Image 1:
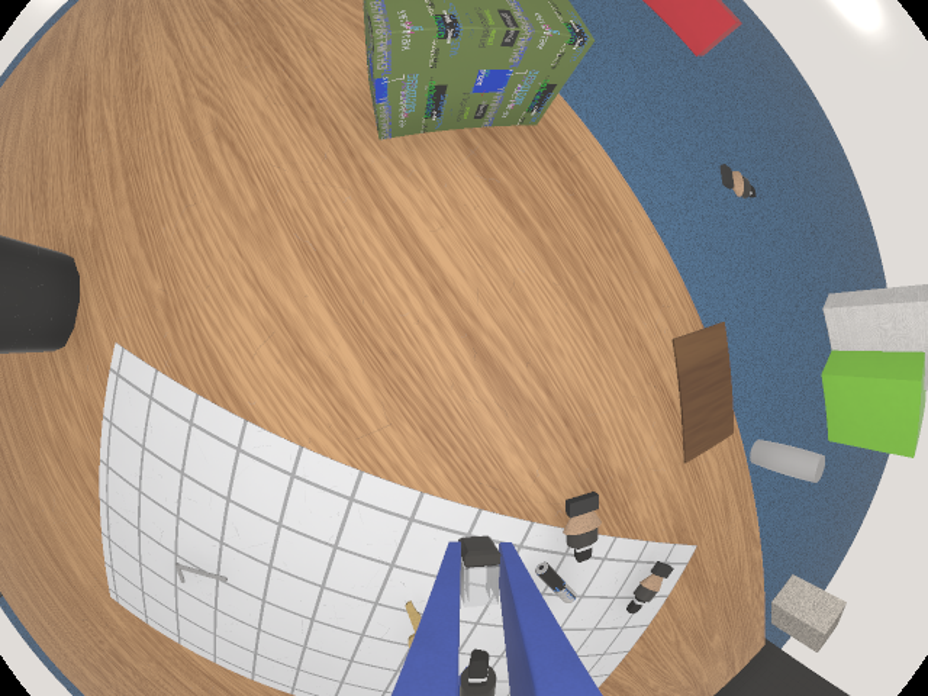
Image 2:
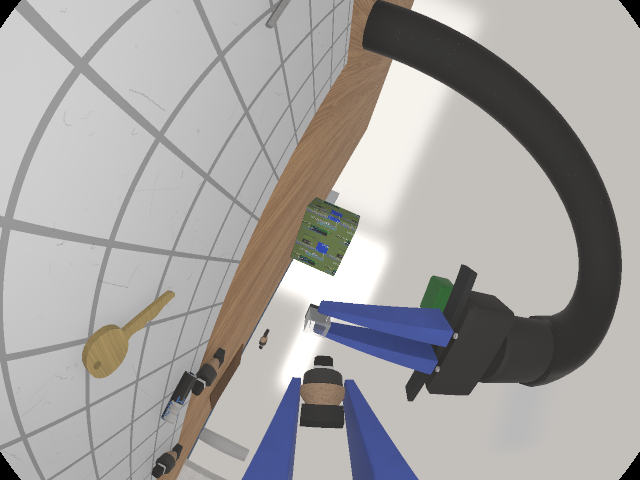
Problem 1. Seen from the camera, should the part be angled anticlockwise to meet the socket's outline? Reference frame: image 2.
No
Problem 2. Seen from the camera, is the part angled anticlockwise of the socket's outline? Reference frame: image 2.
Yes
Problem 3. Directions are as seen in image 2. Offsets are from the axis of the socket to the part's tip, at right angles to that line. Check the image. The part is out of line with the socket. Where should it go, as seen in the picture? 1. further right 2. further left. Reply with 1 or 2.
2
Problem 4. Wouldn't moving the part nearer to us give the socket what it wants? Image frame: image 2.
Yes
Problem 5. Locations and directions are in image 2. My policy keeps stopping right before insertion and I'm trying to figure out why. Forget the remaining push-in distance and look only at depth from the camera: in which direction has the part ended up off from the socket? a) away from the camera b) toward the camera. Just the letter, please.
a
